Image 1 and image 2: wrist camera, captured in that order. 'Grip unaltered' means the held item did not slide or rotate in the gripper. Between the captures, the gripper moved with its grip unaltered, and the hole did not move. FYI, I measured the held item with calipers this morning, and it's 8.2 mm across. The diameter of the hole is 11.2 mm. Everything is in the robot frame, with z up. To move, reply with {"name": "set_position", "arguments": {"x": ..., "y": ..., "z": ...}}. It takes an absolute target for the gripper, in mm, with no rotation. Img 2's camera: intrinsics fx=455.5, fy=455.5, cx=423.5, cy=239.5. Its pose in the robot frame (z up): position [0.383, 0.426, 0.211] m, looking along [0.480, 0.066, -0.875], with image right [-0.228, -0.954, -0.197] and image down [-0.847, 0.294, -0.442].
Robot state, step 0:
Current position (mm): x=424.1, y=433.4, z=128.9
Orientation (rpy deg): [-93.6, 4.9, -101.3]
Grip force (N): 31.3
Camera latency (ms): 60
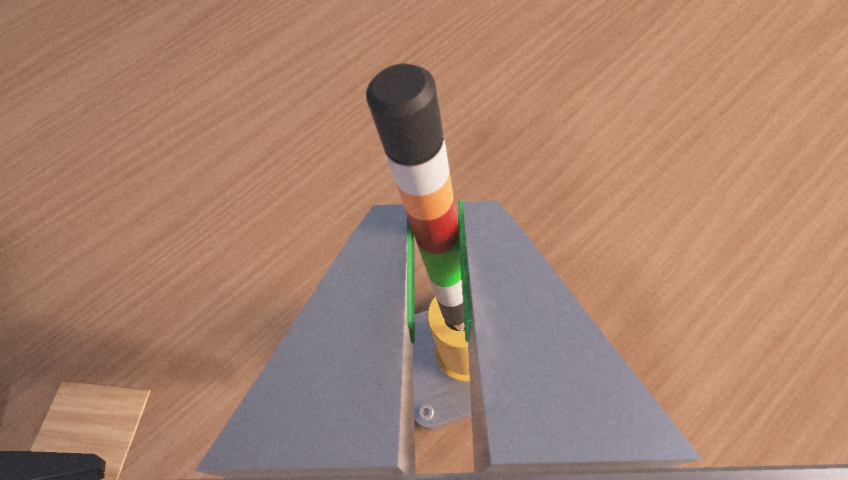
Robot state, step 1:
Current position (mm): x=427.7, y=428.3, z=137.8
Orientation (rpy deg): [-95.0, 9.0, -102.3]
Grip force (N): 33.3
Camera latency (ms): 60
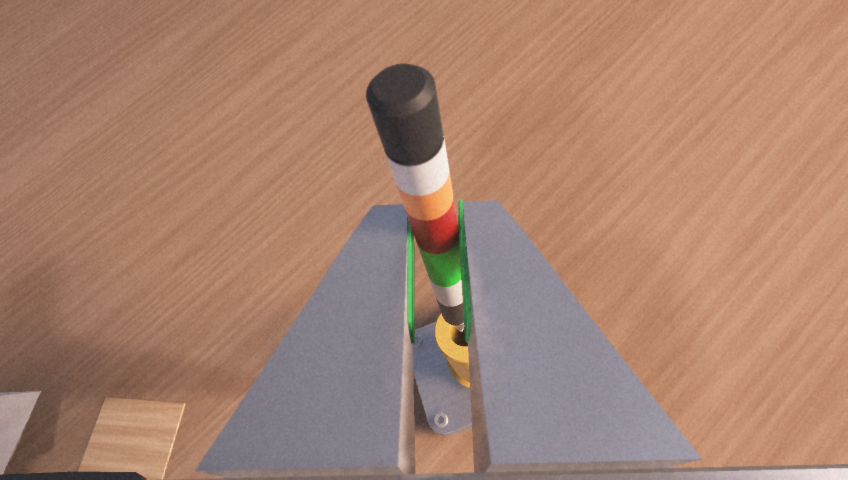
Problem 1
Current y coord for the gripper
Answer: 428.3 mm

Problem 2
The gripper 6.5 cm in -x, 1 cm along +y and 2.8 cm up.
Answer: {"name": "set_position", "arguments": {"x": 362.7, "y": 438.3, "z": 165.8}}

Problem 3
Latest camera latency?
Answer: 60 ms

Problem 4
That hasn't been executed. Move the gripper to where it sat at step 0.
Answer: {"name": "set_position", "arguments": {"x": 424.1, "y": 433.4, "z": 128.9}}
